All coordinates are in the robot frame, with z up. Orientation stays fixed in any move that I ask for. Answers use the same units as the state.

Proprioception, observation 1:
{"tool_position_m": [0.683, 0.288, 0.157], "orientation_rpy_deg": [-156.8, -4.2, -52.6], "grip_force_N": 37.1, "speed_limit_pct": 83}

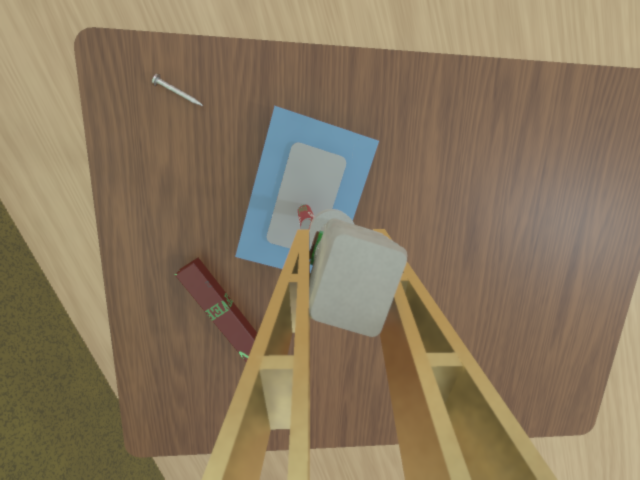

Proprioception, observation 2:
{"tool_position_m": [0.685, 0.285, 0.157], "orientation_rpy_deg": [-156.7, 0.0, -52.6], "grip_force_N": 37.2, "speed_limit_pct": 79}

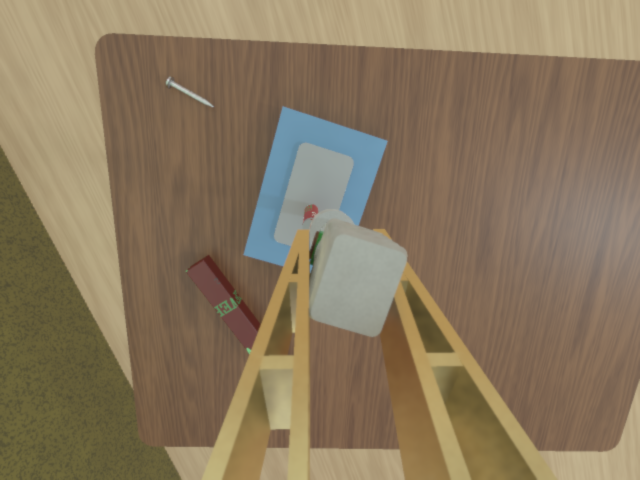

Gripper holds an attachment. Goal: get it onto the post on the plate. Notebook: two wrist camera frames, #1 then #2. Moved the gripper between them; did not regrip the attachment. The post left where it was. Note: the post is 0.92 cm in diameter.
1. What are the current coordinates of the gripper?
[0.685, 0.285, 0.157]
